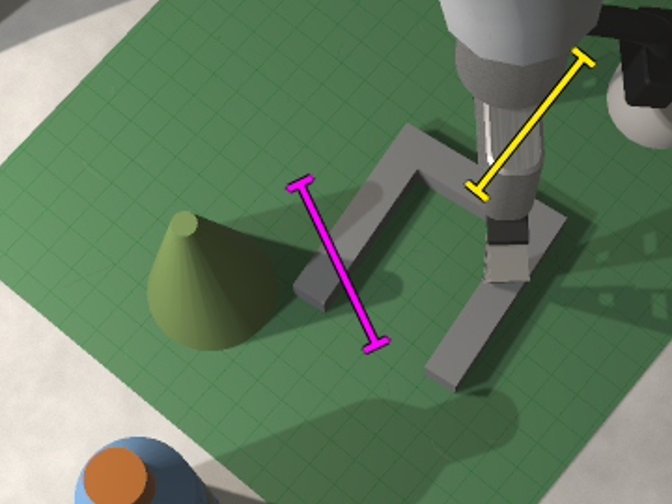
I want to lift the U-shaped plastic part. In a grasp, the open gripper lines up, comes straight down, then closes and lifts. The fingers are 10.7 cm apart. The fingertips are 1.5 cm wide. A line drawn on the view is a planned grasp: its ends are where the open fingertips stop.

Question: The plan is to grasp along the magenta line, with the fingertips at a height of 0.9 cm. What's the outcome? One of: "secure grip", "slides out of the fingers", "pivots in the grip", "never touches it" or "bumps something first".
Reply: secure grip
